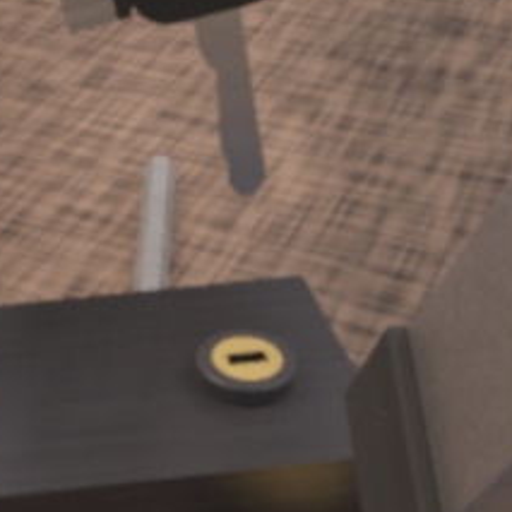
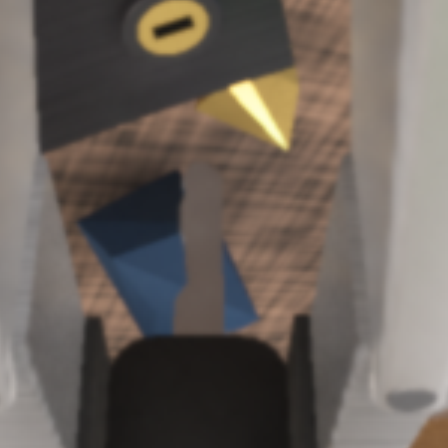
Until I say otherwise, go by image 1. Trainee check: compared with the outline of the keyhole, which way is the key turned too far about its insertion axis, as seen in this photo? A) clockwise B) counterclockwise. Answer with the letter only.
A
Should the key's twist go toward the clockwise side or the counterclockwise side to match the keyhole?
counterclockwise
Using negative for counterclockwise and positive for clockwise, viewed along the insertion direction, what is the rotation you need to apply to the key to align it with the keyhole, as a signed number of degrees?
-12.1°
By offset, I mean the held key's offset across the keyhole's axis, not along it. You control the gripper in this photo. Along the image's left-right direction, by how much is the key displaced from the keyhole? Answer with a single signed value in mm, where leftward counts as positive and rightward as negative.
+4 mm
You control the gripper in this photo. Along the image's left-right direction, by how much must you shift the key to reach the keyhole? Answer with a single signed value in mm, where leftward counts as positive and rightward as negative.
-4 mm
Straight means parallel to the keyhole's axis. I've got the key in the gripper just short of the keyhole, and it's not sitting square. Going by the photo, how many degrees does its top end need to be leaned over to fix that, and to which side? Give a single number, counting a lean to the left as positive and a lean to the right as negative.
-14.5°
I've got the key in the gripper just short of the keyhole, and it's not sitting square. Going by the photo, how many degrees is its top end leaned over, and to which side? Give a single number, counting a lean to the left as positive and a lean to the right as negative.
14.5°
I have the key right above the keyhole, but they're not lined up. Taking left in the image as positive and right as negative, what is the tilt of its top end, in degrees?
14.5°
